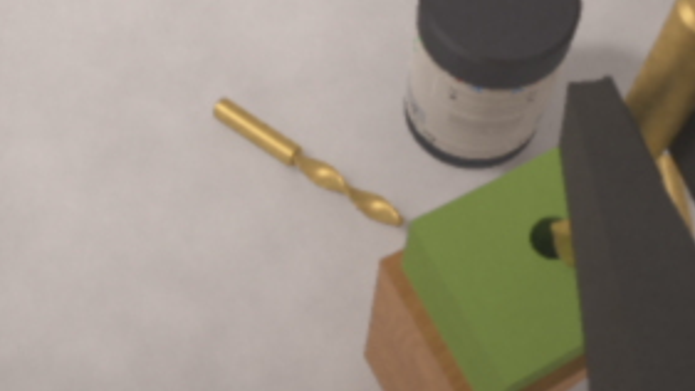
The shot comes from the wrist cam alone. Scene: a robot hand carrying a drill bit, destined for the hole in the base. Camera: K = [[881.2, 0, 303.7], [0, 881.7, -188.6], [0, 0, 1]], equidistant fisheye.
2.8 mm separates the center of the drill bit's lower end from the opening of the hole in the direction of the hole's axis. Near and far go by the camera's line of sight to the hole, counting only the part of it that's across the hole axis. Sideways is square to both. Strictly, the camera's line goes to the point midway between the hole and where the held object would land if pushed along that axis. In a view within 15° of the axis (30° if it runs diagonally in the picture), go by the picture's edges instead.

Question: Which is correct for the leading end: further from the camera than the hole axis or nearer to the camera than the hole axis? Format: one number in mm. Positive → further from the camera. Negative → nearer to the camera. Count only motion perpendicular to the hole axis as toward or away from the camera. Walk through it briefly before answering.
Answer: Leading end at (565, 246), hole at (553, 237)
Gap along the axis ≈ 2.8 mm
Pushed straight in, it lands at (562, 250)
Its miss has a component of 5.4 px nearer to the camera
Scale that way ≈ 4.22 px/mm
Offset = 5.4 / 4.22 = 1.3 mm
Answer: -1.3
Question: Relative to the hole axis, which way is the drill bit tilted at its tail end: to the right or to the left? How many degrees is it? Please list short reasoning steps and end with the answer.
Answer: Leading end at (565, 246)
50 mm back along its center line: (631, 147)
If it were straight, that would be at (631, 147)
The difference has a component of 0.0 px to the left
At about 5.77 px/mm, that's 0.0 / 5.77 = 0.0 mm
Its tail end leans asin(0.0 / 50) = 0° that way
Answer: 0 deg
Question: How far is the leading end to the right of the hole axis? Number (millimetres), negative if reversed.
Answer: 3.4
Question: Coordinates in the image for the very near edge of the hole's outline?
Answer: (540, 256)
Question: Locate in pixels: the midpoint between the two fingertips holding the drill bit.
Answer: (634, 104)
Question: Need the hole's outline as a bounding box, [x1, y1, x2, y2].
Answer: [529, 216, 576, 259]
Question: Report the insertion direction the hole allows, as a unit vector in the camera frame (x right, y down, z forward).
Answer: [0.03, 0.73, 0.68]
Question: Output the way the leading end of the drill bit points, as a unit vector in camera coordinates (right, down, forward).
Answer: [0.03, 0.73, 0.68]
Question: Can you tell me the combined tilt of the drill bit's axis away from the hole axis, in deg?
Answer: 0 deg
